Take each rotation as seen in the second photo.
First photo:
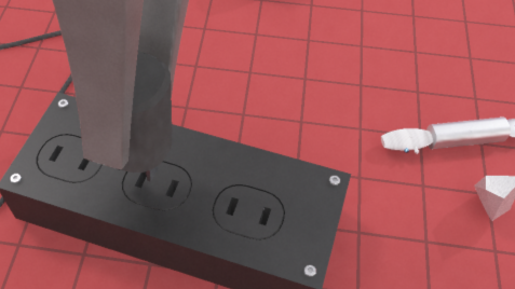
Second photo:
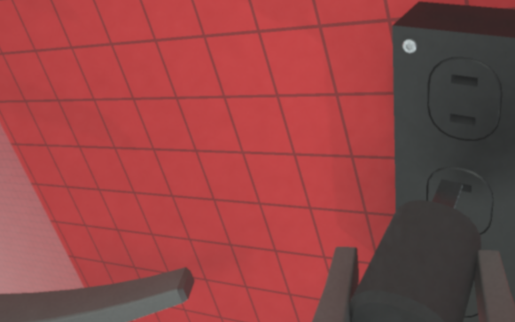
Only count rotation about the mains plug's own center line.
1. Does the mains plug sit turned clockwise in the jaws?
Yes
